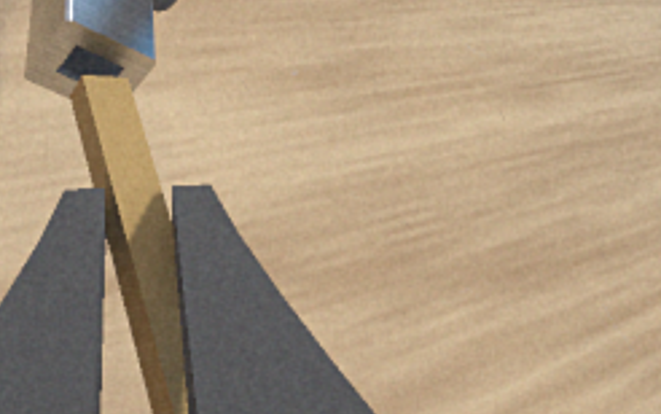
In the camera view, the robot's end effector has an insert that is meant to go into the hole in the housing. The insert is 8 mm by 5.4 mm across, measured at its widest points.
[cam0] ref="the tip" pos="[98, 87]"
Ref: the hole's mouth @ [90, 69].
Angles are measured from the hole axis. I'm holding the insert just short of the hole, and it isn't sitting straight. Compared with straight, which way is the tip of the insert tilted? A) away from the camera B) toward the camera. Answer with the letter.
B
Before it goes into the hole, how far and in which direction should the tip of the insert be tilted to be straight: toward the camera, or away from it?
12.8° away from the camera
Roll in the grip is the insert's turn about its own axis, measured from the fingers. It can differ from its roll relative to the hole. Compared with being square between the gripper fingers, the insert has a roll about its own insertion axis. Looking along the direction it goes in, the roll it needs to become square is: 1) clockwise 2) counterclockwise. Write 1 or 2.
2
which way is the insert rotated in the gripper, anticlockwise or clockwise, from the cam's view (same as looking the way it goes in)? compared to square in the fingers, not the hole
clockwise
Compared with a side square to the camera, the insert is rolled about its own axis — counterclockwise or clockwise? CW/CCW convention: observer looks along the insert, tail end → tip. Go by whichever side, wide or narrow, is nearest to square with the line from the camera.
Clockwise
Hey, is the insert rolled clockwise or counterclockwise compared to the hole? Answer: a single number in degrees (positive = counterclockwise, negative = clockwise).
+9.7
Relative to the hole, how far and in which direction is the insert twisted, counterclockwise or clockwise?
It's twisted 9.7° counterclockwise.
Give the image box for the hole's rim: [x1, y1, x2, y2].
[55, 44, 124, 93]
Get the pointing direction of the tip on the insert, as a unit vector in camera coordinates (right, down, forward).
[-0.27, -0.78, 0.57]
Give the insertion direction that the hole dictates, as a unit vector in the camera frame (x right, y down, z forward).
[-0.05, -0.65, 0.76]
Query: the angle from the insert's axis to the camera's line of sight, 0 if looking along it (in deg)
55.3
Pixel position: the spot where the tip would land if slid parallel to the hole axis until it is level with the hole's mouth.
[99, 69]
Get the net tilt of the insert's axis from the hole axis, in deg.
18.5
